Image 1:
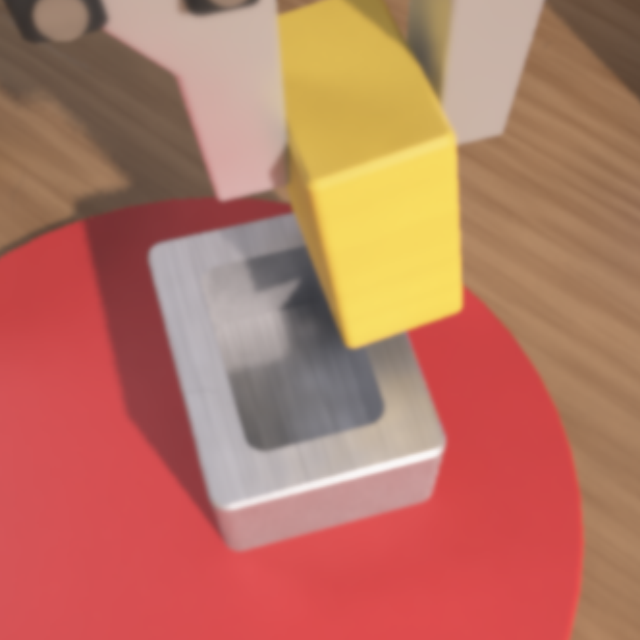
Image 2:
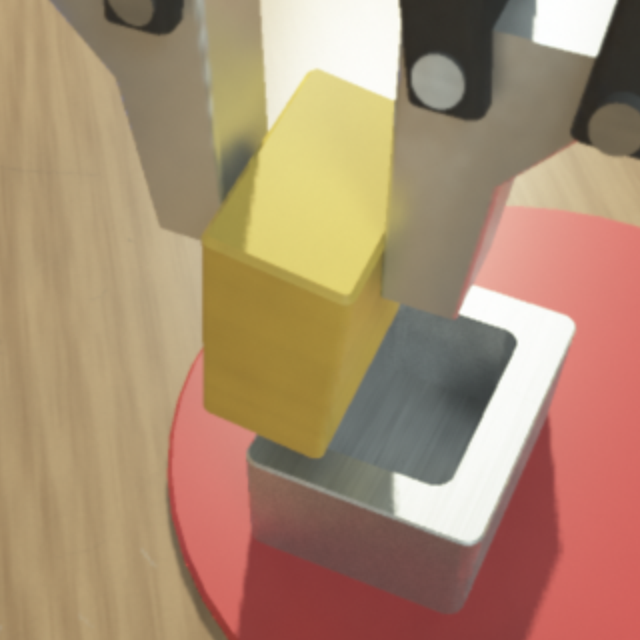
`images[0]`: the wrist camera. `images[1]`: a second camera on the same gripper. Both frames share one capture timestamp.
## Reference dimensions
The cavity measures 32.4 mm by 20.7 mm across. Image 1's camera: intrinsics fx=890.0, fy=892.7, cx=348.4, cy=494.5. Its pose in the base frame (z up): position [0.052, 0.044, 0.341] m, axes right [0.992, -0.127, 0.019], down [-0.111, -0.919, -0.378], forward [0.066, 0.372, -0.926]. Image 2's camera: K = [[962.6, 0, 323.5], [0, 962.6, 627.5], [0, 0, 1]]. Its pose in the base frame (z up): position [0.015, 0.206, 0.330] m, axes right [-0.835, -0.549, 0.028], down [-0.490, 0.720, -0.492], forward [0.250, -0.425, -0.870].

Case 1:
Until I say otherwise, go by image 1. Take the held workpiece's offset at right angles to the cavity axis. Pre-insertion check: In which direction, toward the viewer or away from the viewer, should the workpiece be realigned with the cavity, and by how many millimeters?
Toward the viewer, 11.1 mm

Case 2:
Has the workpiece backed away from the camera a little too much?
Yes

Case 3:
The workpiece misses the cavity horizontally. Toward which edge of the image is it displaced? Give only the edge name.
right

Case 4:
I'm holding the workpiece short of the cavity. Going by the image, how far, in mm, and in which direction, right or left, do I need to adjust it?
12.2 mm, left

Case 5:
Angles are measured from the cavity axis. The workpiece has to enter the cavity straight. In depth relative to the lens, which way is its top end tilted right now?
Away from the lens

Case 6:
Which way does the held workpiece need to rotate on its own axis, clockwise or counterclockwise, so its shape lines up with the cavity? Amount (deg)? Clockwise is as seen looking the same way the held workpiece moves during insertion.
clockwise, 1°

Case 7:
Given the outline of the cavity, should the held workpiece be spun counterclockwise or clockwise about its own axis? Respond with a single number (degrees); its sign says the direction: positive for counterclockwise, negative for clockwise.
-1

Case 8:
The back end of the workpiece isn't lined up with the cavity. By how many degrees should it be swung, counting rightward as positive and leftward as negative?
+9°
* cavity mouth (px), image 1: (290, 342)
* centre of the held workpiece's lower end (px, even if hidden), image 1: (373, 256)
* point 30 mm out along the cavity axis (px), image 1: (280, 204)
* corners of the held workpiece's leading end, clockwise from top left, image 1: (297, 208), (394, 174), (458, 310), (351, 347)
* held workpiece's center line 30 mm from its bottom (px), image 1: (345, 86)
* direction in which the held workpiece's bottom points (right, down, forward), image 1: [0.14, 0.42, 0.89]
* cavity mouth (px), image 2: (419, 385)
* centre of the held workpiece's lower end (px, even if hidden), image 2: (304, 356)
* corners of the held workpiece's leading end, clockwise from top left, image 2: (292, 263), (394, 307), (316, 458), (206, 409)
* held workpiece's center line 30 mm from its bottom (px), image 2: (329, 184)
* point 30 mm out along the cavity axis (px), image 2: (448, 200)
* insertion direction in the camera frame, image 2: [-0.03, 0.49, 0.87]
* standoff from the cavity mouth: 5.6 mm
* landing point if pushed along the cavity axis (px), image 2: (303, 385)
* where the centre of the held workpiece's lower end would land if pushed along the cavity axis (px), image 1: (372, 280)

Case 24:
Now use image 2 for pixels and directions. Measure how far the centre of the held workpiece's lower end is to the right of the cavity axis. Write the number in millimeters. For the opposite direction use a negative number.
-16.4

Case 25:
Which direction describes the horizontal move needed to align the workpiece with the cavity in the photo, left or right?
Right
